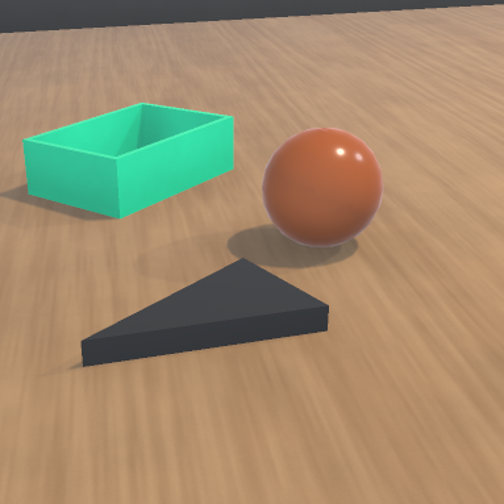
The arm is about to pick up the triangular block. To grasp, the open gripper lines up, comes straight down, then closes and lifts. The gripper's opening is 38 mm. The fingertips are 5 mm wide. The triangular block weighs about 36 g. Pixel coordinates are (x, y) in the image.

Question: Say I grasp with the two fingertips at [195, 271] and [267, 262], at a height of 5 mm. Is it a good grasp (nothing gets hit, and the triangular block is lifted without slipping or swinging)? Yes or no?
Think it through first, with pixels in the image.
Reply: Way in: clear.
Between the pads: nothing. They close 5 mm to the side of it.
Answer: No
